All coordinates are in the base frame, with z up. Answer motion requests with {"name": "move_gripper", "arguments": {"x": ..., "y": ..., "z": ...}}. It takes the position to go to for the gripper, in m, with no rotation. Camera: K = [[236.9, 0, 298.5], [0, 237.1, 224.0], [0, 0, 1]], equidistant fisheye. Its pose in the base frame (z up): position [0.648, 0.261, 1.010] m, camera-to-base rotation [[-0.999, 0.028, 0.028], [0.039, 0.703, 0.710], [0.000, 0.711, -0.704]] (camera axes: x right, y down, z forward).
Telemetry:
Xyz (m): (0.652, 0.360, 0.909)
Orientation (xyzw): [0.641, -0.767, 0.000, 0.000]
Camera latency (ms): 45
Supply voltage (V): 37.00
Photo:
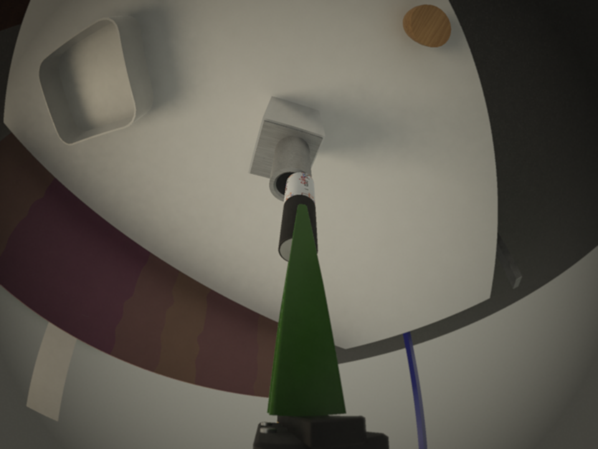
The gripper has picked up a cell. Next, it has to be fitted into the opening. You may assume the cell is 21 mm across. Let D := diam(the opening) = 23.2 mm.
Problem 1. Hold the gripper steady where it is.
{"name": "move_gripper", "arguments": {"x": 0.652, "y": 0.360, "z": 0.909}}
